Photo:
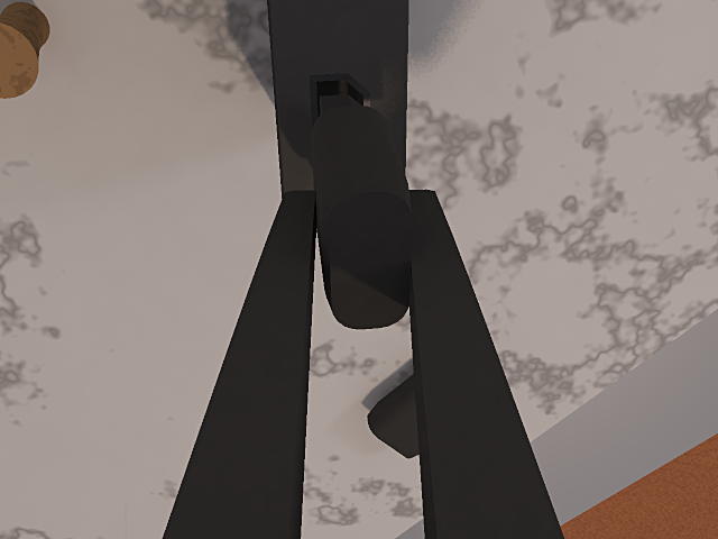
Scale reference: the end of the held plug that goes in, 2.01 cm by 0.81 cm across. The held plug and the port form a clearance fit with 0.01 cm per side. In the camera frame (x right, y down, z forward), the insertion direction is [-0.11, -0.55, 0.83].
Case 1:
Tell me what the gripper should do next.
It's lined up and straight, so slide it straight in.
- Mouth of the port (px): (341, 133)
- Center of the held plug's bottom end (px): (344, 148)
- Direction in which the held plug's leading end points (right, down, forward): [-0.11, -0.55, 0.83]
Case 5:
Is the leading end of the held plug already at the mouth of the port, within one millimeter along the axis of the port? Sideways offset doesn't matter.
No
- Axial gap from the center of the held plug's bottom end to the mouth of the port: 6.4 mm
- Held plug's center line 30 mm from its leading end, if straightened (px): (363, 234)
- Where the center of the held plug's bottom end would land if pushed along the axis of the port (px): (341, 133)
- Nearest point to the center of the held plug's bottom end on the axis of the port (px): (344, 148)
